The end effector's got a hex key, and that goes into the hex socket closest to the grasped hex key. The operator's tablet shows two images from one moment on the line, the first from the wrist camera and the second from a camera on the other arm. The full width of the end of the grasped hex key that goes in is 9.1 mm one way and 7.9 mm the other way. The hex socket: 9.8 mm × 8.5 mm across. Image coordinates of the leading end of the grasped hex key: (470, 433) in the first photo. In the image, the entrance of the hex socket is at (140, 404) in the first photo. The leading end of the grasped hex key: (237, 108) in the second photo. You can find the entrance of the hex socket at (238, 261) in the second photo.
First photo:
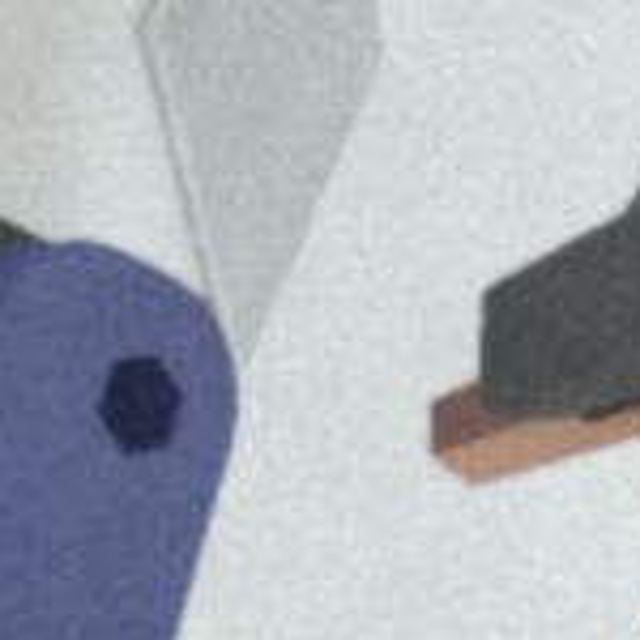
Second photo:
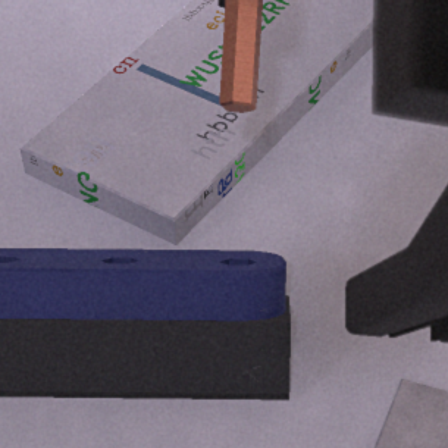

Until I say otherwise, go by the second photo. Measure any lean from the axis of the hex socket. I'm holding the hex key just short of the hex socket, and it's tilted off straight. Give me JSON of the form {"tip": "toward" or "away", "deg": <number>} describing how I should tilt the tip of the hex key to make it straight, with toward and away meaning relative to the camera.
{"tip": "away", "deg": 18.3}
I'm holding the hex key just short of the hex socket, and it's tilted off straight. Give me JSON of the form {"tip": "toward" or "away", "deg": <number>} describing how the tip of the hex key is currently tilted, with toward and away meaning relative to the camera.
{"tip": "toward", "deg": 18.3}
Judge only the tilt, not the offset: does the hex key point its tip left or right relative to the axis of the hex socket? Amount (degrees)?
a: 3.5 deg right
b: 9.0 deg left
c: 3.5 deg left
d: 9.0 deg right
c
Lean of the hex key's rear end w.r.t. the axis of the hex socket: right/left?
Right
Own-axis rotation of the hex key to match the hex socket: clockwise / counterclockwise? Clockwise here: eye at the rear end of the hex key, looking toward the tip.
Clockwise
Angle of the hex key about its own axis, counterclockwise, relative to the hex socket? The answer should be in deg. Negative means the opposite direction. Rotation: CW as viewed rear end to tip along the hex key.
14.9
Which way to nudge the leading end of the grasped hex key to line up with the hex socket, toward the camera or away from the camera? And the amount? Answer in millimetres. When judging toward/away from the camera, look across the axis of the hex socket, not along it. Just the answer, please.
Away, 5.8 mm
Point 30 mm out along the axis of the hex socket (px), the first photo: (361, 405)
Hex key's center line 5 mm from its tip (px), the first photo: (499, 423)
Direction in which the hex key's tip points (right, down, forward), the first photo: [-0.38, 0.01, 0.92]
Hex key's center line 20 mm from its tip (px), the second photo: (243, 21)
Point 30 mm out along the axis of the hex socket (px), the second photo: (238, 138)
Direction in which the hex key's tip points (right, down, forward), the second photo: [-0.06, 0.99, 0.09]
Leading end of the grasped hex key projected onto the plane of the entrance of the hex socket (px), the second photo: (237, 266)
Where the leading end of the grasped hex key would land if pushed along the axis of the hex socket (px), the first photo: (188, 429)
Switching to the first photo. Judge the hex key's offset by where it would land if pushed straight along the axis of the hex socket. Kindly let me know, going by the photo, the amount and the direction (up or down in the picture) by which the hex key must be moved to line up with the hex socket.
Up, 2.2 mm
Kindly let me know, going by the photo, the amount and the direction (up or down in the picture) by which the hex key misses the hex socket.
Down, 2.2 mm
